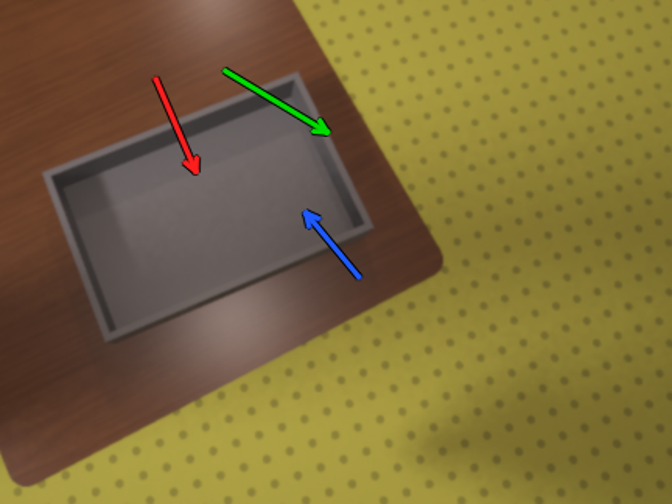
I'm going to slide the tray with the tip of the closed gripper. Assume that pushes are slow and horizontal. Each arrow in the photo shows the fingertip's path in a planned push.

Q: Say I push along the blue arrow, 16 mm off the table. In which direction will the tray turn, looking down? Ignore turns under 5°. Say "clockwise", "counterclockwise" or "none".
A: counterclockwise
